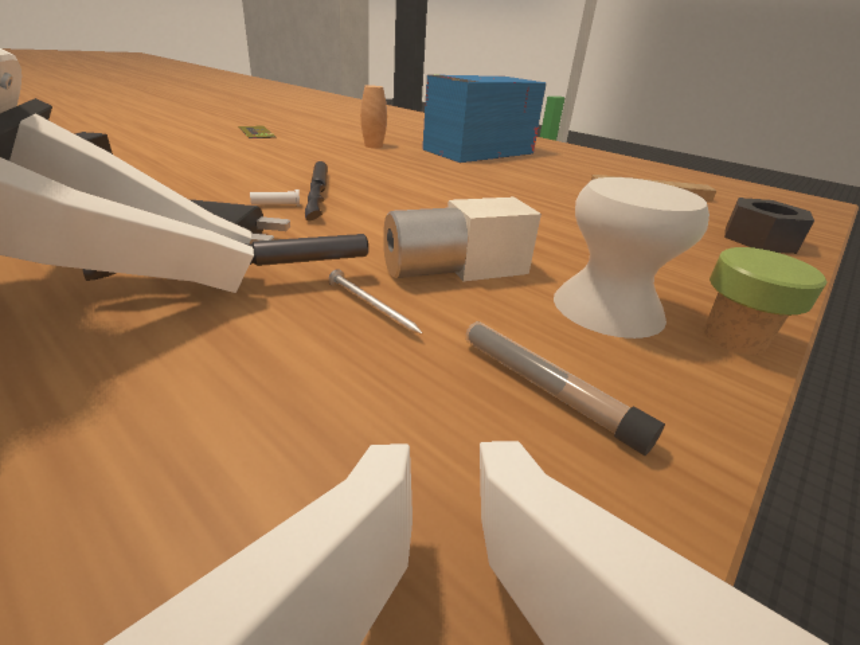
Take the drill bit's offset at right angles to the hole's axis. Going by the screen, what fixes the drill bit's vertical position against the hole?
Bring it higher
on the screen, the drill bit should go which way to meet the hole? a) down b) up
b
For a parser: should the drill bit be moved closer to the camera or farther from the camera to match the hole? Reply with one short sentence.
It should be moved closer to the camera.
